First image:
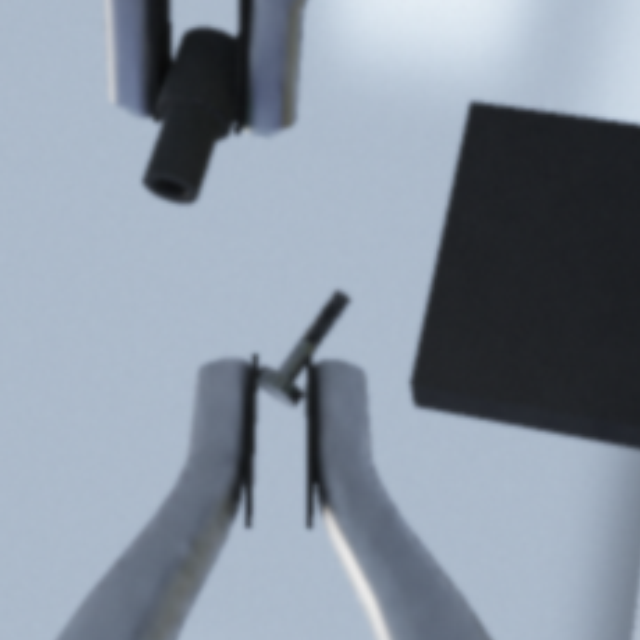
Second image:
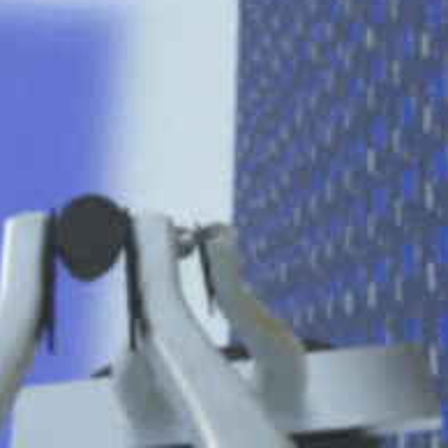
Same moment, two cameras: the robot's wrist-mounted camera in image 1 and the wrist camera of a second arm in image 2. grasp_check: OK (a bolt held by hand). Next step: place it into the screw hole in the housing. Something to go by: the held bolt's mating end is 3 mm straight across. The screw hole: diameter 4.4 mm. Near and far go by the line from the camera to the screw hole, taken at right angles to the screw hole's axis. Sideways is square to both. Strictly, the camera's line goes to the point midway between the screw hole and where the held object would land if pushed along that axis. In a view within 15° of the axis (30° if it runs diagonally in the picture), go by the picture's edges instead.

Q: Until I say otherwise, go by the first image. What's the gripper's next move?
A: Tilt the bolt's rear end 19.3° to the right and 7.5° nearer to the camera, pivoting on its tip. Shift the bolt 27 mm to the left and 2 mm nearer to the camera. Then push it straight in.
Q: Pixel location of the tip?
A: (343,295)
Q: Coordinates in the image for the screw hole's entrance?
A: (170,189)
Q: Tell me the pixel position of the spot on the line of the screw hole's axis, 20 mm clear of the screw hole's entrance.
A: (126,317)
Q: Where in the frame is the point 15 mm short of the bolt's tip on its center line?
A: (283,380)
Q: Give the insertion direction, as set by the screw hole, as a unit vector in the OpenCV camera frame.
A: [0.23, -0.90, 0.36]
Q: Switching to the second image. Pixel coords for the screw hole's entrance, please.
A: (86,260)
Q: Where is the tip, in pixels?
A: (219,228)
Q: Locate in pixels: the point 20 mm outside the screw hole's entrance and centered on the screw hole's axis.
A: (82,281)
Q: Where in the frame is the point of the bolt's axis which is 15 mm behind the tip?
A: (182,242)
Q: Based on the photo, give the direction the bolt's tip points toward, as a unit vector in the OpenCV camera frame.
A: [0.43, -0.23, -0.87]
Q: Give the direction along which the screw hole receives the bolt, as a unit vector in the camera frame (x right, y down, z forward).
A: [0.08, -0.29, -0.95]
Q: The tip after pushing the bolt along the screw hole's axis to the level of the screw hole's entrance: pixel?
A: (226,219)
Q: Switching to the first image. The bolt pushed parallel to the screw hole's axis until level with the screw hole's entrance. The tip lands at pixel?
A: (354,251)
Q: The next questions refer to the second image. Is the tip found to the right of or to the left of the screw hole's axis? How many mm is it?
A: Right, 20 mm
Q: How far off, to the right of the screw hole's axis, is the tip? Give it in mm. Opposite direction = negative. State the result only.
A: +20
